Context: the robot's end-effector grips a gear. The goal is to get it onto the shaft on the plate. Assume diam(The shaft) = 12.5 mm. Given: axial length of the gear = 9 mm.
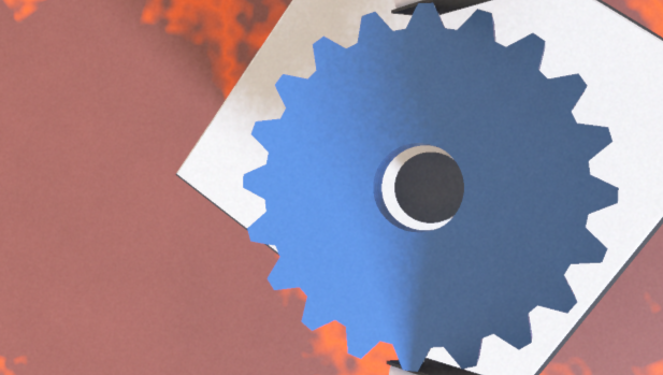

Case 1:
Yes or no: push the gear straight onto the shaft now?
Yes. It's lined up and straight, so push it straight on.
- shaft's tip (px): [430, 187]
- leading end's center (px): [424, 187]
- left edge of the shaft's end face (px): [394, 187]
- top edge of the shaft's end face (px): [430, 151]
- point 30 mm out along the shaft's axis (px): [407, 187]
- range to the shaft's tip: 16.1 cm
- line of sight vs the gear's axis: 7°
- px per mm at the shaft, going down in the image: 5.7
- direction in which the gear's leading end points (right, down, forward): [0.33, -0.01, 0.94]
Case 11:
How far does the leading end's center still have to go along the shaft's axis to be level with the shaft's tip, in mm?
Hard to tell from nearly end-on: about 7 to 24 mm. A look from the side would settle it.
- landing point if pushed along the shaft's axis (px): [430, 187]
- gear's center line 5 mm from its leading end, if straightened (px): [420, 187]
